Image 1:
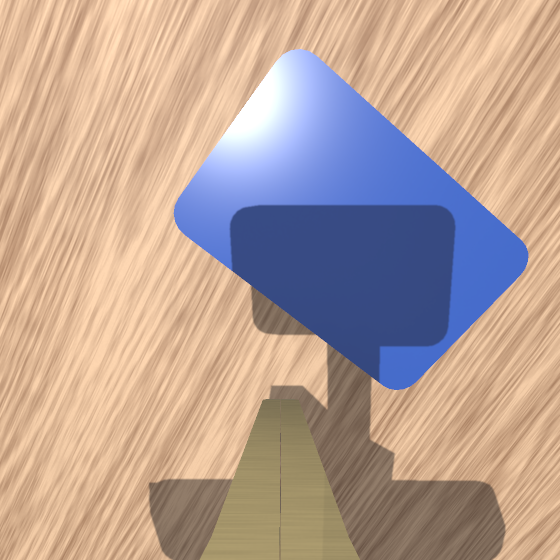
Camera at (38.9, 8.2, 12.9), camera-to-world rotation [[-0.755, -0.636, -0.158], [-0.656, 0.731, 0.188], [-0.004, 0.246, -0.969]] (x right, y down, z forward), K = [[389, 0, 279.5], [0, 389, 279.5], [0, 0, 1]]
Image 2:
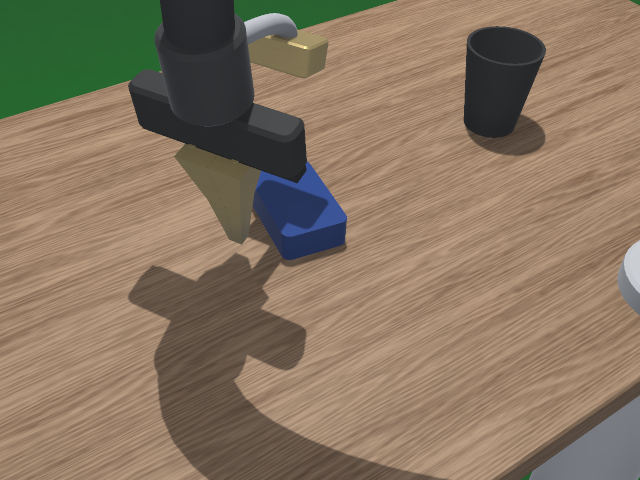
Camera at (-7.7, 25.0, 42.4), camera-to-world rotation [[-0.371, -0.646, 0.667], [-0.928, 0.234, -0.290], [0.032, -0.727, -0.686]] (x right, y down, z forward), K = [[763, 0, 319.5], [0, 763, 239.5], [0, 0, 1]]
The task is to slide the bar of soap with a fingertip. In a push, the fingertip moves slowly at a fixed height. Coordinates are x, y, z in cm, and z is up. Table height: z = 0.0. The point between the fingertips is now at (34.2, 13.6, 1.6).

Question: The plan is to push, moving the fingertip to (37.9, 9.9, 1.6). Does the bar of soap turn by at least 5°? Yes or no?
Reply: Yes
